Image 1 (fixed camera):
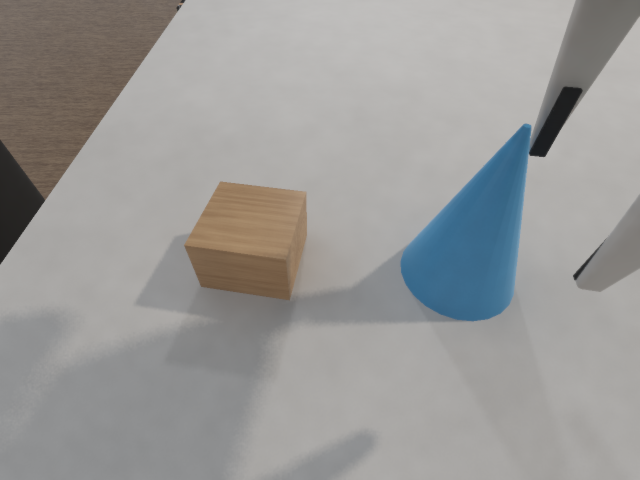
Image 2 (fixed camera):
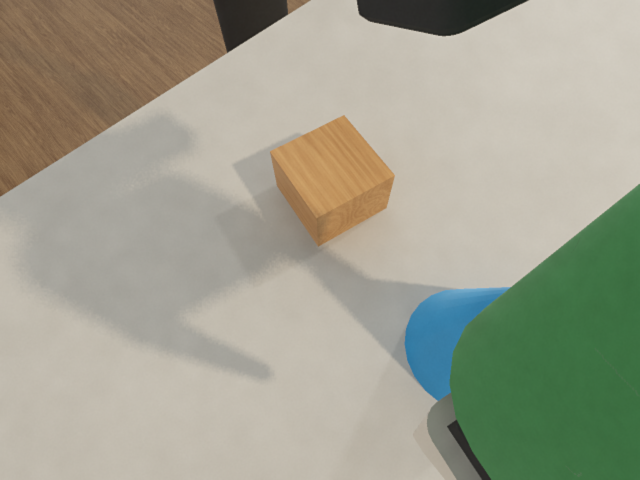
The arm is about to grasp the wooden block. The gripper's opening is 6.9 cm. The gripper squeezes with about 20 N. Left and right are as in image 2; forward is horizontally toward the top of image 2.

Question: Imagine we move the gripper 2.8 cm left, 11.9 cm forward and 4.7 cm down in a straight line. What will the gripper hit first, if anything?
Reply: The wooden block
